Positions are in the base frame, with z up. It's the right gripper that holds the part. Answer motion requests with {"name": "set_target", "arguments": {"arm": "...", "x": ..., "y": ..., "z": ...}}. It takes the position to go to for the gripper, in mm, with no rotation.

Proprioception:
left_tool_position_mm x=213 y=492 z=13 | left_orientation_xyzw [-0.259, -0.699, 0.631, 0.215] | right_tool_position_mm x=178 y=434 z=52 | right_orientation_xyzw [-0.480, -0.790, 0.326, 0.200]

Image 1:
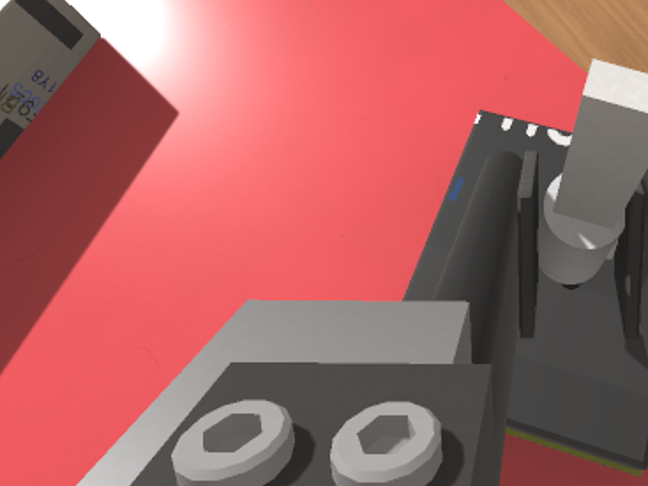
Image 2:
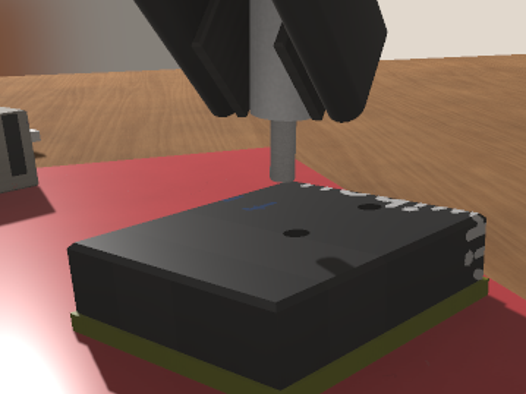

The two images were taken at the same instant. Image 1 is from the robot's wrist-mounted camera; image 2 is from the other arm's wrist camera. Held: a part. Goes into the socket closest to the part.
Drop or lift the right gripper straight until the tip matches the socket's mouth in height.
{"name": "set_target", "arguments": {"arm": "right", "x": 178, "y": 434, "z": 40}}
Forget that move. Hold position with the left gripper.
{"name": "set_target", "arguments": {"arm": "left", "x": 213, "y": 492, "z": 13}}
